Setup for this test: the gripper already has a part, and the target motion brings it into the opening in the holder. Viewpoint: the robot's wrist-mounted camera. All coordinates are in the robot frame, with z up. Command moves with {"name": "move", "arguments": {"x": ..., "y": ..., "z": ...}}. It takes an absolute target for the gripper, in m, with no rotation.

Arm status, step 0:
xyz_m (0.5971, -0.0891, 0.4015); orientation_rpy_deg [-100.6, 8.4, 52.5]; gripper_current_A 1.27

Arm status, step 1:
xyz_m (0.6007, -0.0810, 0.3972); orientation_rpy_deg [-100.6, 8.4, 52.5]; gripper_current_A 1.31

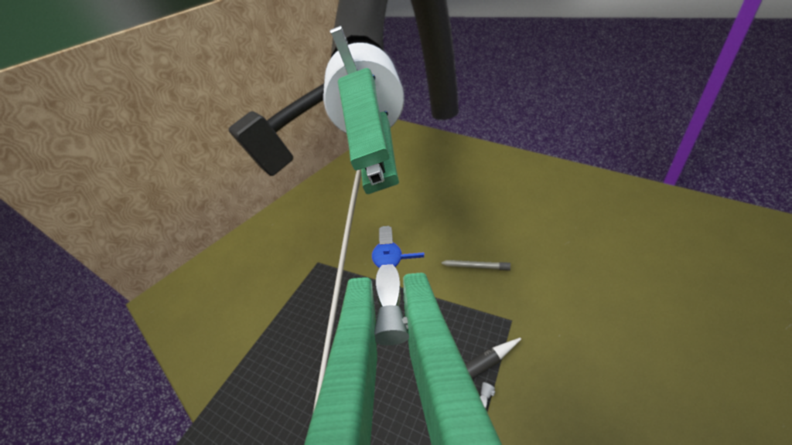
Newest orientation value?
[-100.6, 8.4, 52.5]
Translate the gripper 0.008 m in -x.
{"name": "move", "arguments": {"x": 0.5927, "y": -0.0810, "z": 0.3972}}
